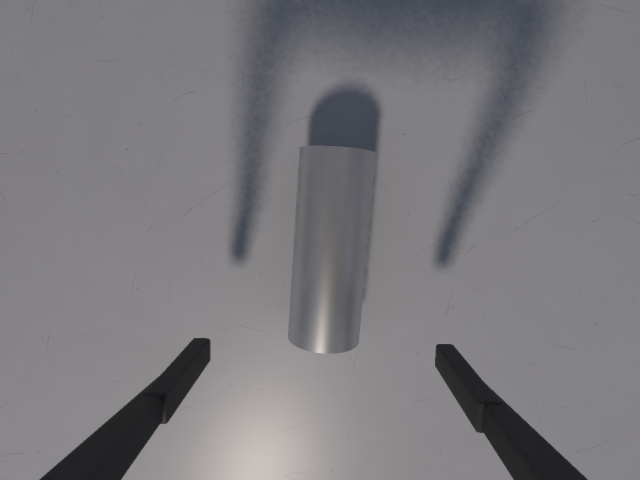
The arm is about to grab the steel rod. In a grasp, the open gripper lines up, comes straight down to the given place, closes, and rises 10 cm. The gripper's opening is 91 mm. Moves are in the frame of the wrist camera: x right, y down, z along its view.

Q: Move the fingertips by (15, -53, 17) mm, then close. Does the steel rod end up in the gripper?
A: Yes.
